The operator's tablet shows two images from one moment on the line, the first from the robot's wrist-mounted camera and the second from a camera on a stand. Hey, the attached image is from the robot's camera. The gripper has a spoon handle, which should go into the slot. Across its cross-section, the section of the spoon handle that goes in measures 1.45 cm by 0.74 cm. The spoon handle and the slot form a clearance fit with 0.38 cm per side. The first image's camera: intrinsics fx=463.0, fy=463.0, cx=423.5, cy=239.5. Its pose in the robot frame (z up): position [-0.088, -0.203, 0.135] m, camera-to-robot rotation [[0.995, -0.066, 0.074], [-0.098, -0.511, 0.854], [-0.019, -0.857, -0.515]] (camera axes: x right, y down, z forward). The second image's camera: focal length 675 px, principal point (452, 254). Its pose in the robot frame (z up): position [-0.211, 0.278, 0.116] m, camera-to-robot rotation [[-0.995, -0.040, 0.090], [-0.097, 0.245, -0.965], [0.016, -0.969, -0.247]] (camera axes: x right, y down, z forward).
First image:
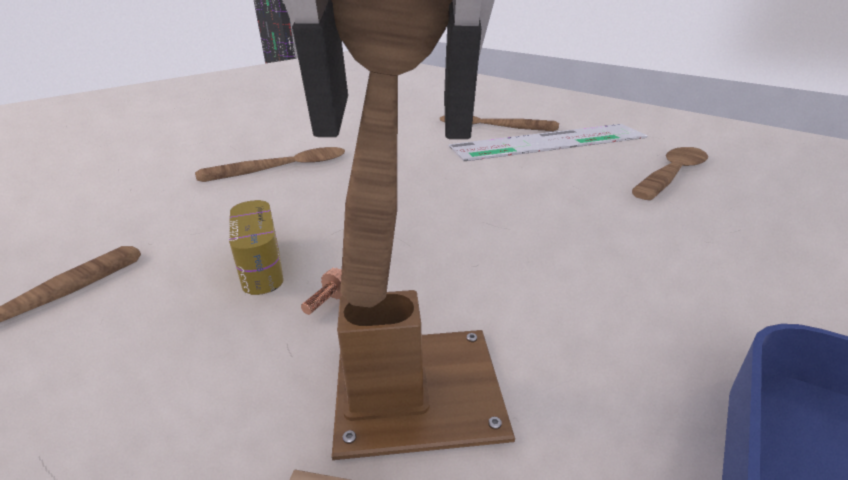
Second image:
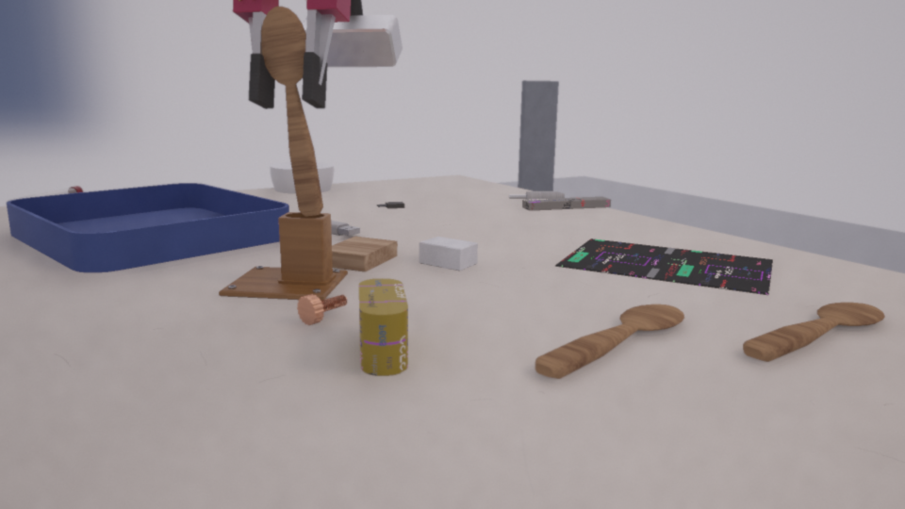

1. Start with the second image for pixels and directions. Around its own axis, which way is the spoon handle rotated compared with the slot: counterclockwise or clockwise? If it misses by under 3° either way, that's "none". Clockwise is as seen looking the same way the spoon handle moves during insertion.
clockwise
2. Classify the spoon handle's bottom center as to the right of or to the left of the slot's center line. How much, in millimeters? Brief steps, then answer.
Bottom at (312, 215), slot at (305, 215)
Gap along the axis ≈ 0.9 mm
Pushed straight in, it lands at (312, 216)
Its miss has a component of 7.0 px right
Scale that way ≈ 1.81 px/mm
Offset = 7.0 / 1.81 = 3.9 mm
Final answer: right, 3.9 mm
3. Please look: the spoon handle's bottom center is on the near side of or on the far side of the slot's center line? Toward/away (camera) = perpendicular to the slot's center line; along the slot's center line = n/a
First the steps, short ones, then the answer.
The second image: bottom at (312, 215), slot at (305, 215)
The first image: bottom at (362, 301), slot at (379, 309)
Let g be the gap along the axis, d the offset away from the second image's camera, and s the offset to the right in the second image
s ≈ 3.9 mm
In the second image it looks 0.0 mm out along the axis: 0.98 g + 0.19 d = 0.0
In the first image it looks 2.9 mm out along the axis: 0.78 g - 0.61 d - 0.17 s = 2.9
Solving: g = 0.9 mm, d = -4.7 mm
Final answer: near side
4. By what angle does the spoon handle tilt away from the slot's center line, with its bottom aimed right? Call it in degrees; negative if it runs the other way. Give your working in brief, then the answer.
Bottom at (312, 215)
50 mm back along its center line: (297, 125)
If it were straight, that would be at (309, 124)
The difference has a component of 11.6 px left
At about 1.88 px/mm, that's 11.6 / 1.88 = 6.2 mm
Its back end leans asin(6.2 / 50) = 7° that way, so its bottom points right
Final answer: 7
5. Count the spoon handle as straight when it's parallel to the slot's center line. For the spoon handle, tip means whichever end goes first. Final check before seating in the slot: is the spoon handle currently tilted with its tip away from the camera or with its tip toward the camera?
It is tilted with its tip 7° toward the camera.
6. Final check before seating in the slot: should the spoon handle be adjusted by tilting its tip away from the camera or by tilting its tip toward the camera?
It should be adjusted by tilting its tip 7° away from the camera.
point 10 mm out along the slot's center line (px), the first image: (376, 283)
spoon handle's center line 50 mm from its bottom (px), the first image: (375, 158)
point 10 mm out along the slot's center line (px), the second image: (304, 197)
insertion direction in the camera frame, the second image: [-0.02, 0.97, 0.25]
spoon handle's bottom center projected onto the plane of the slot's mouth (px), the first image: (362, 303)
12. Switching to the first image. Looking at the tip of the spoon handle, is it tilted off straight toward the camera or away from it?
Away
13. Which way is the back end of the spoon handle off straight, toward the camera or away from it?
Toward the camera, by 5°.
